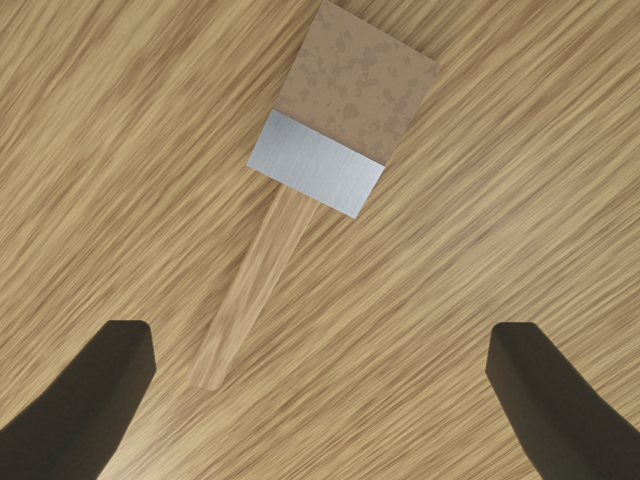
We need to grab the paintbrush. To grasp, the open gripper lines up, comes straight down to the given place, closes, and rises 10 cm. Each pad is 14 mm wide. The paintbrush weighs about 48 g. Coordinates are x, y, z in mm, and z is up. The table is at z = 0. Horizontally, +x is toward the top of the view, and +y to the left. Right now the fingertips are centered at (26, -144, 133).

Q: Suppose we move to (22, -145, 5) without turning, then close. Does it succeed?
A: Yes.

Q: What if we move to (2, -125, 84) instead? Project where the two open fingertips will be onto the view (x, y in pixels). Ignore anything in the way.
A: (151, 322) and (369, 323)

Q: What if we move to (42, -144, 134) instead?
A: (141, 279) and (500, 281)

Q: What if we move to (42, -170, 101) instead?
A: (289, 220) and (560, 221)

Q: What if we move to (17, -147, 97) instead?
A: (210, 300) and (455, 301)

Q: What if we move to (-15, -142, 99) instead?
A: (198, 397) and (426, 398)

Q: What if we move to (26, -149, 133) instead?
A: (177, 349) and (512, 350)
